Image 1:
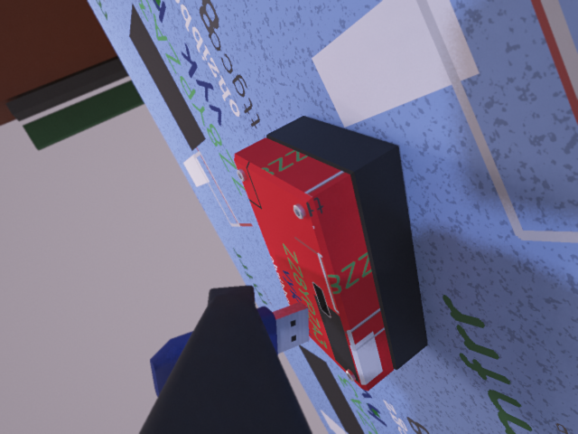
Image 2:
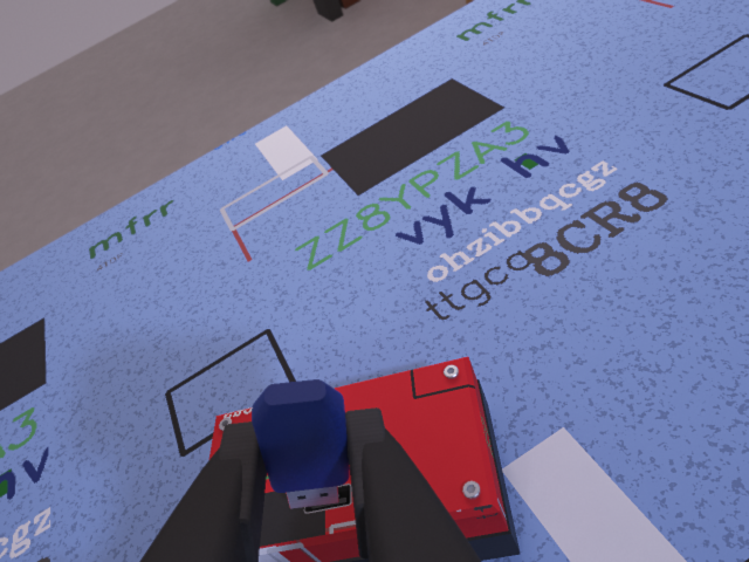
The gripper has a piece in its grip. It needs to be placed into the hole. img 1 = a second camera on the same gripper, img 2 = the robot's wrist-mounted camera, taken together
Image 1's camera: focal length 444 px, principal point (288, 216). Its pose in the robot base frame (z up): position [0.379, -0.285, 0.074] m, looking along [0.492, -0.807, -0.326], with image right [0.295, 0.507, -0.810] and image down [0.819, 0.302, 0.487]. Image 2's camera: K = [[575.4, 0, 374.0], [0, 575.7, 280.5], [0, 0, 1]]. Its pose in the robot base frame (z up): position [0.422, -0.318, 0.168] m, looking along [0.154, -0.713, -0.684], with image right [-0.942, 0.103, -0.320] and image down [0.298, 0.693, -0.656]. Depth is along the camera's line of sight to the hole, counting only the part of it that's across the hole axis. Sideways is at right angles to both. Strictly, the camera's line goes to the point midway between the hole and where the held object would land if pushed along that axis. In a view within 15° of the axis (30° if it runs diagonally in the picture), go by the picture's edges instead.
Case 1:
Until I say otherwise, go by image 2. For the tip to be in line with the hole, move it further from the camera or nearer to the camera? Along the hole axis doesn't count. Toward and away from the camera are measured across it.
Further

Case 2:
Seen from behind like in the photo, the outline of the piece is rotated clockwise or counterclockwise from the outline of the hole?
counterclockwise

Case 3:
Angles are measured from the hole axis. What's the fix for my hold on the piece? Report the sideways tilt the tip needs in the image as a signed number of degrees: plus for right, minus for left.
14°

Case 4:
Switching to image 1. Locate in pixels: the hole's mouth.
(321, 299)

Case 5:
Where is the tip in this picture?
(305, 321)

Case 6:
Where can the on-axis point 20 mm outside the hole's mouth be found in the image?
(270, 335)

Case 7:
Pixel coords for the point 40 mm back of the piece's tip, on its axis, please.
(179, 370)

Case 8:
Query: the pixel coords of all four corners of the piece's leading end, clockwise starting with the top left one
(300, 301), (308, 307), (309, 341), (301, 334)

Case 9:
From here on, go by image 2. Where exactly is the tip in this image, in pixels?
(314, 497)

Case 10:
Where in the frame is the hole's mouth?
(327, 498)

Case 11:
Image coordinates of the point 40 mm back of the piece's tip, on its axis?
(298, 410)

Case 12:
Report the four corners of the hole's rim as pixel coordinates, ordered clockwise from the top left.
(305, 493), (350, 484), (350, 504), (305, 512)

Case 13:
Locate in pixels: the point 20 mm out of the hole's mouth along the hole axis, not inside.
(296, 465)

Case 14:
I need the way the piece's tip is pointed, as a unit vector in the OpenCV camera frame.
[0.00, 0.70, 0.72]

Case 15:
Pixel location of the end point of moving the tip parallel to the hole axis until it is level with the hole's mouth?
(327, 511)

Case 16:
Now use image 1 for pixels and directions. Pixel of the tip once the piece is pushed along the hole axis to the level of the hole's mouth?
(327, 305)

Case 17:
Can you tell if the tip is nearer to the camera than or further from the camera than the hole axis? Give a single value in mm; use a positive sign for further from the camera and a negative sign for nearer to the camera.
-2.3

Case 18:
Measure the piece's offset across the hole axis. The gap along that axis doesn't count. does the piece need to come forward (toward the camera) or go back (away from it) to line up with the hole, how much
back, 2.3 mm
